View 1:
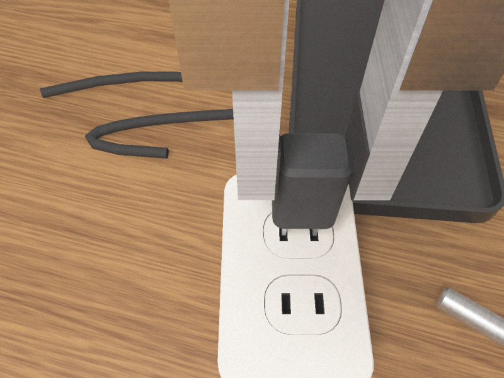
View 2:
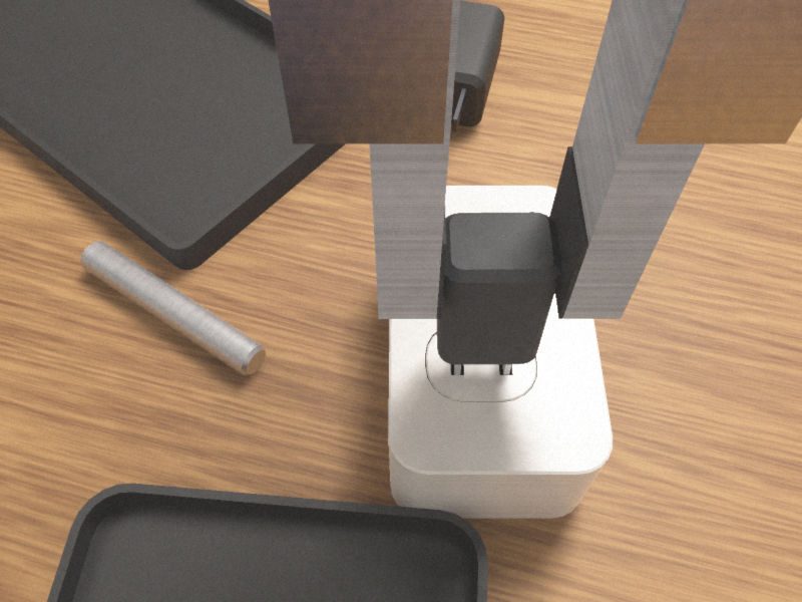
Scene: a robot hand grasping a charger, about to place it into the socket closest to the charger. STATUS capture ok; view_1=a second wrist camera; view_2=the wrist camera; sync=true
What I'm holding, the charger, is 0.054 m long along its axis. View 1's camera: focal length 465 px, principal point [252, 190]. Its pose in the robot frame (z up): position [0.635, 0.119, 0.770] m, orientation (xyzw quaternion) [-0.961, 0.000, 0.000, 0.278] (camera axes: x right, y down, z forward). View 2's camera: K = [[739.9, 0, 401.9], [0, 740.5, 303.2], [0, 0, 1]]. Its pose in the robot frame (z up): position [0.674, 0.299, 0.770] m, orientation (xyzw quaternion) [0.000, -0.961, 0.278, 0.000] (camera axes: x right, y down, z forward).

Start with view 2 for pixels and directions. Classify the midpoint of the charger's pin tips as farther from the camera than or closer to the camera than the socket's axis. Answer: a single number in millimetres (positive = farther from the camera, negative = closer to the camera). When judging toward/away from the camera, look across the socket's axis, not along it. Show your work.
View 2: bottom at [481, 364], socket at [481, 361]
View 1: bottom at [298, 229], socket at [298, 232]
Let g be the gap along the axis, d the offset away from view 2's camera, and s the offset to the right in view 2
s ≈ 0.2 mm
In view 2 it looks -1.0 mm out along the axis: 0.48 g + 0.88 d = -1.0
In view 1 it looks 1.2 mm out along the axis: 0.46 g - 0.89 d + 0.01 s = 1.2
Solving: g = 0.2 mm, d = -1.2 mm
Answer: -1.2
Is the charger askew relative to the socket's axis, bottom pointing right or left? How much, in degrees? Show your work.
Bottom at [481, 364]
50 mm back along its center line: [499, 251]
If it were straight, that would be at [502, 251]
The difference has a component of 3.8 px left
At about 4.91 px/mm, that's 3.8 / 4.91 = 0.8 mm
Its back end leans asin(0.8 / 50) = 1° that way, so its bottom points right
Answer: 1 degree right
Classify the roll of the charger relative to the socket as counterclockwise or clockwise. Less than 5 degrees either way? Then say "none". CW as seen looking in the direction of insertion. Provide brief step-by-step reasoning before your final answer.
Across its bottom, its midline runs from [453, 365] to [508, 364]
Matched to the socket, that would run from [453, 365] to [508, 364]
So it's rolled about 0°
Answer: none
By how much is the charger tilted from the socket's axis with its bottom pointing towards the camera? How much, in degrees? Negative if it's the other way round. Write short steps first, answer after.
Bottom at [481, 364]
50 mm back along its center line: [499, 251]
If it were straight, that would be at [502, 251]
The difference has a component of 0.8 px closer to the camera
At about 3.92 px/mm, that's 0.8 / 3.92 = 0.2 mm
Its back end leans asin(0.2 / 50) = 0° that way
Answer: 0
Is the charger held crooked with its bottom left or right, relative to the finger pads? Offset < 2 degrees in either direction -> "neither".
neither
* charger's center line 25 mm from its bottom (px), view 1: [305, 197]
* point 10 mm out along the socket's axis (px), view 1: [300, 220]
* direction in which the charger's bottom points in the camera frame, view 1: [-0.02, 0.53, 0.85]
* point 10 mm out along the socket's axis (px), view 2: [484, 342]
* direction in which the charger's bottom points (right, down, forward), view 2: [0.02, 0.53, 0.85]
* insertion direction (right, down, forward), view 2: [0.00, 0.53, 0.85]
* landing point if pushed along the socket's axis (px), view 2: [480, 365]
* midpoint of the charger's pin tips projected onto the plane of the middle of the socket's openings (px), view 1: [298, 229]
